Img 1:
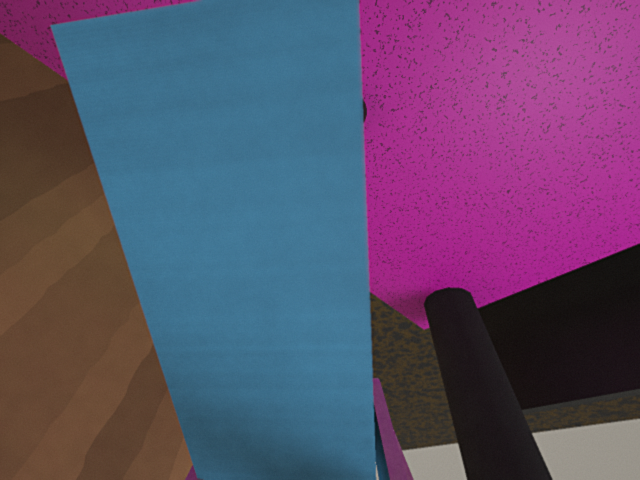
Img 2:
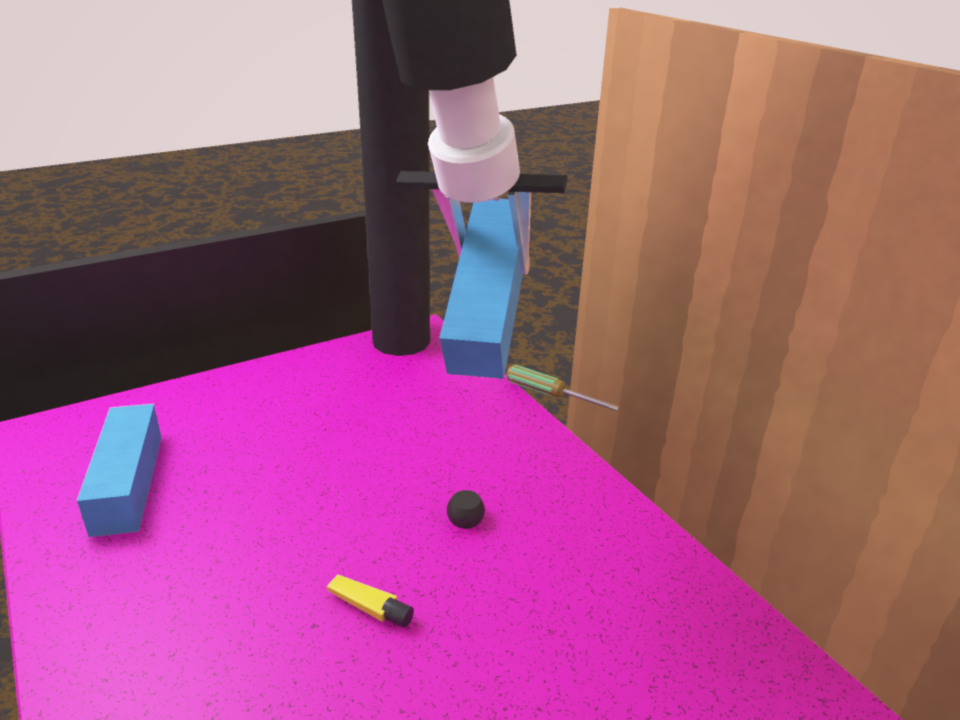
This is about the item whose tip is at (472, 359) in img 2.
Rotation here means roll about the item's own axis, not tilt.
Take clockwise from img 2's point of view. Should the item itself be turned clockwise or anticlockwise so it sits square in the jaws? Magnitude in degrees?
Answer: 5° anticlockwise

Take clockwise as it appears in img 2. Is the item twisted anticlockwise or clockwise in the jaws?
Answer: clockwise

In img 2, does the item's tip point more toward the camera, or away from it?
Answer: toward

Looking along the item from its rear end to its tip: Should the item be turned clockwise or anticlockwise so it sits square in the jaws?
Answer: clockwise
